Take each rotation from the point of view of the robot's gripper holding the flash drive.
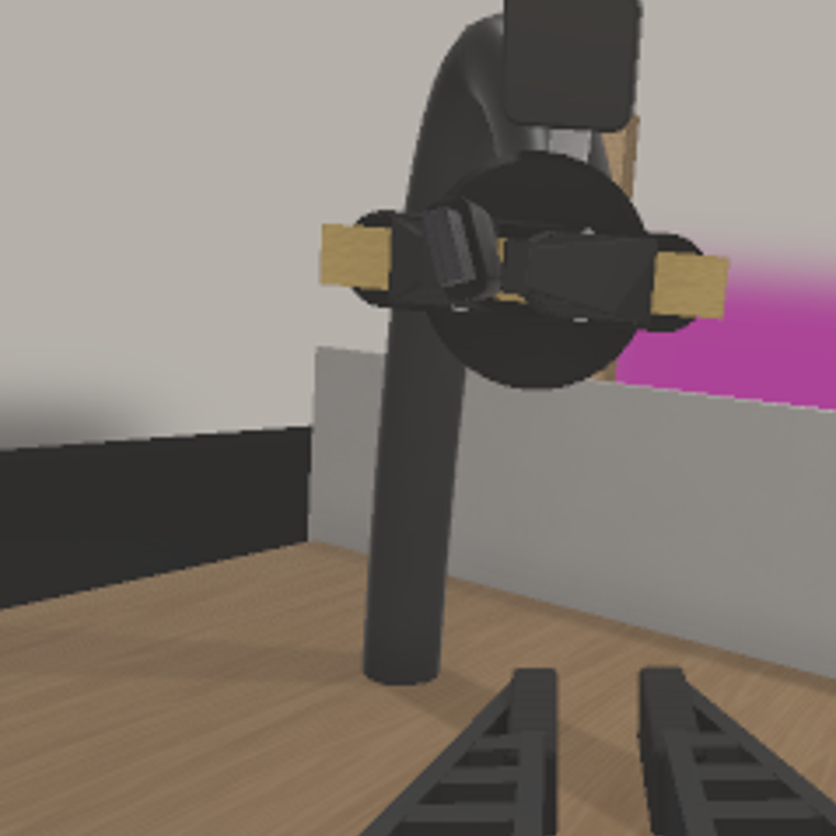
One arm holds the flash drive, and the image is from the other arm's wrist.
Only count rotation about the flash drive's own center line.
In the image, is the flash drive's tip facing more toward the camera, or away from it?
Toward
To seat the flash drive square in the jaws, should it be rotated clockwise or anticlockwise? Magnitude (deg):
Anticlockwise, 18 degrees
